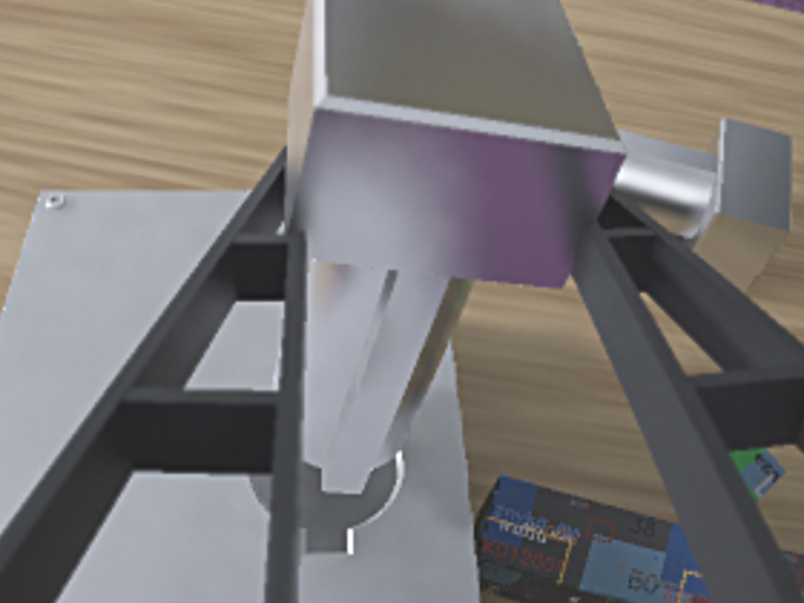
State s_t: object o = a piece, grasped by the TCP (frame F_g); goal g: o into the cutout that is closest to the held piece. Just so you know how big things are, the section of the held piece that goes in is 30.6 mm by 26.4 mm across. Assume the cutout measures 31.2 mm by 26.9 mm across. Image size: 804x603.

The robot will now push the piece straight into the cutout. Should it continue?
Not yet. Tilt the piece's rear end 10.8 deg to the left, pivoting on its tip. Move the piece 2.4 mm to the left and 5.9 mm toward the viewer. Then guide it straight in.

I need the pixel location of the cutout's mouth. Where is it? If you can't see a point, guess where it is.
[326, 466]

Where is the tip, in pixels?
[338, 414]

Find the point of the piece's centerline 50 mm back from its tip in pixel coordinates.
[405, 214]

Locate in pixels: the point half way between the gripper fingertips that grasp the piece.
[423, 168]

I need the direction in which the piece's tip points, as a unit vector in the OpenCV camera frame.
[-0.17, 0.78, 0.60]

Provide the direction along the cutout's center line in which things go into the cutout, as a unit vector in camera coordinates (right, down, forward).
[0.02, 0.77, 0.63]

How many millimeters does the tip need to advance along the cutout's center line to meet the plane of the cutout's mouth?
8.9 mm

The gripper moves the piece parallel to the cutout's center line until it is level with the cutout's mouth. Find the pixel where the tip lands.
[338, 440]
